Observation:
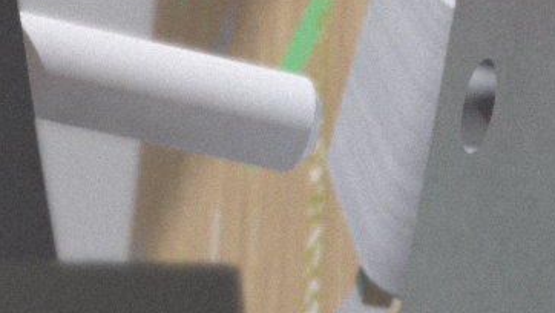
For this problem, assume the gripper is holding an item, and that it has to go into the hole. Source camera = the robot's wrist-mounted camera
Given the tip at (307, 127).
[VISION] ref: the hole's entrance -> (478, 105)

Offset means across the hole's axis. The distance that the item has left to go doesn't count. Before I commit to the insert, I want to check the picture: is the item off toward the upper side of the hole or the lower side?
It's off toward the lower side in the picture.
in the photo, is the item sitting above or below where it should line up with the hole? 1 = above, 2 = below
2
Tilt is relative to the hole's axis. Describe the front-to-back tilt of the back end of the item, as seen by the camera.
Leaning toward the camera
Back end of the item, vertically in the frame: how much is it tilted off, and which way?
3°, up
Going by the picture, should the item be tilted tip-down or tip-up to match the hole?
tip-up
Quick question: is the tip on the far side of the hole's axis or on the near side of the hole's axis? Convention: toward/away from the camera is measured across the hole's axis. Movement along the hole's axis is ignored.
Near side
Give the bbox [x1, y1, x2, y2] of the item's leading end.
[292, 95, 322, 160]
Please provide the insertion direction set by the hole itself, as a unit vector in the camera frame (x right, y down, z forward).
[0.99, 0.16, 0.03]
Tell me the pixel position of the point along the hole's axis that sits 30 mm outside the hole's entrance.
(160, 52)
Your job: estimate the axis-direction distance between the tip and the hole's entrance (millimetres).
17 mm
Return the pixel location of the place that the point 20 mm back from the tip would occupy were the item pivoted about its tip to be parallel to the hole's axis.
(84, 90)
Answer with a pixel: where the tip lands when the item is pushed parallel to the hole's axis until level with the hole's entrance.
(492, 158)
